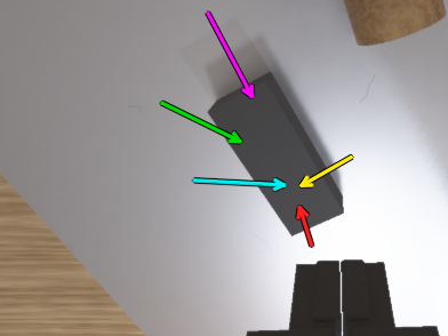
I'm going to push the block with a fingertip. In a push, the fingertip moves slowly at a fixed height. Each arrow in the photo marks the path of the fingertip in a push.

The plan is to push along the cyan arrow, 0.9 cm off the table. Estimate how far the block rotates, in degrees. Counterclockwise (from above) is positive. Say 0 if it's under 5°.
30
